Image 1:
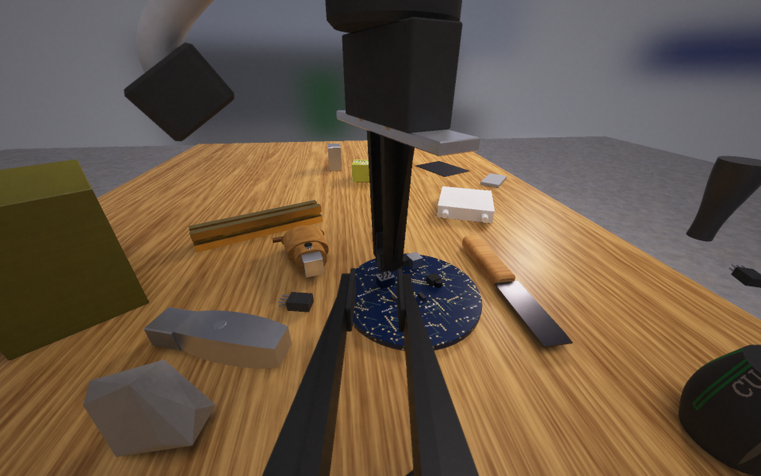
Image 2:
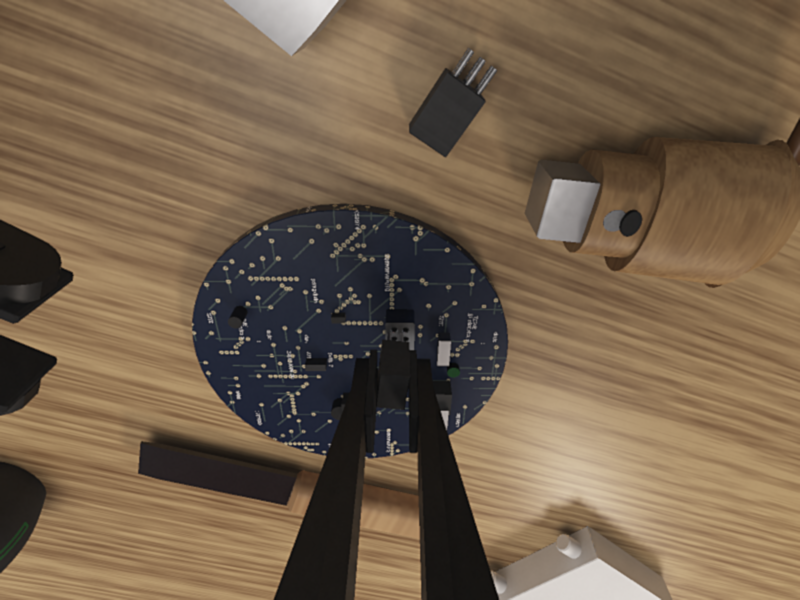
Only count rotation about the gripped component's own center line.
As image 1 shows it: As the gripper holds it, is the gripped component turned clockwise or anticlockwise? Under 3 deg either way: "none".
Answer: Clockwise
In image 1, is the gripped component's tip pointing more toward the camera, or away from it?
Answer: Away
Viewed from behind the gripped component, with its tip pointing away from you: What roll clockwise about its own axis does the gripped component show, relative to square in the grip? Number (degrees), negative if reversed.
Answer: 6
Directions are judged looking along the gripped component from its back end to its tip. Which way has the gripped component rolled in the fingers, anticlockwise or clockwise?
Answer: Clockwise
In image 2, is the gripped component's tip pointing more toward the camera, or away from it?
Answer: Away
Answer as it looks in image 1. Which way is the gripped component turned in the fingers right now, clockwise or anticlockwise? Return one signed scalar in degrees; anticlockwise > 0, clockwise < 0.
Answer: -6
